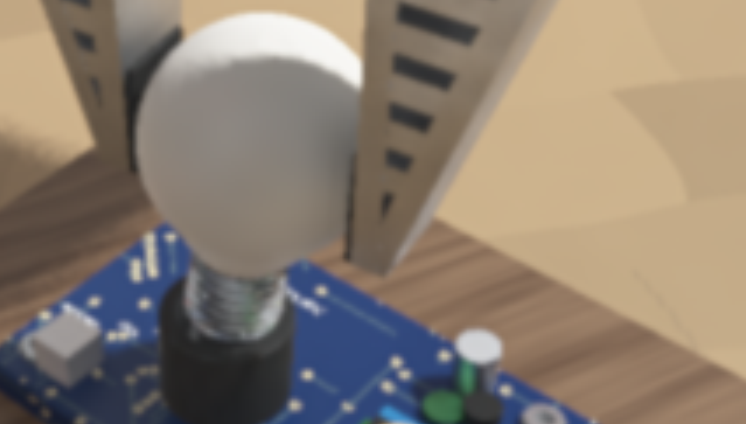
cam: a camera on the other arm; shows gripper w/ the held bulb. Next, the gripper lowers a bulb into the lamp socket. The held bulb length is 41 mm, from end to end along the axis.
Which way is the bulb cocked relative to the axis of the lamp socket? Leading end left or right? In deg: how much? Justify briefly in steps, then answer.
Leading end at [232, 307]
30 mm back along its center line: [263, 124]
If it were straight, that would be at [236, 109]
The difference has a component of 27.2 px right
At about 9.26 px/mm, that's 27.2 / 9.26 = 2.9 mm
Its upper end leans asin(2.9 / 30) = 6° that way, so its leading end points left
So: Left, 6°

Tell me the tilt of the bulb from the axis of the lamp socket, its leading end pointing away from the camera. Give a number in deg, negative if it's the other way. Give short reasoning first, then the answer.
Leading end at [232, 307]
30 mm back along its center line: [263, 124]
If it were straight, that would be at [236, 109]
The difference has a component of 12.8 px toward the camera
At about 5.64 px/mm, that's 12.8 / 5.64 = 2.3 mm
Its upper end leans asin(2.3 / 30) = 4° that way, so its leading end points away from the camera
So: 4

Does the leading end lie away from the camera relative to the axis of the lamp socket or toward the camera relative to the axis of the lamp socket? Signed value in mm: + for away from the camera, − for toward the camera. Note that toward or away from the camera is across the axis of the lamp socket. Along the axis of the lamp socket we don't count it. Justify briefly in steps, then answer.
Leading end at [232, 307], lamp socket at [226, 310]
Gap along the axis ≈ 0.8 mm
Pushed straight in, it lands at [232, 312]
Its miss has a component of 1.6 px toward the camera
Scale that way ≈ 5.72 px/mm
Offset = 1.6 / 5.72 = 0.3 mm
So: -0.3
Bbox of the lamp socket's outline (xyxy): [175, 275, 278, 347]
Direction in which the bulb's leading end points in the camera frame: [-0.09, 0.66, 0.74]
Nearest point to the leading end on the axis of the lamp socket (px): [227, 305]
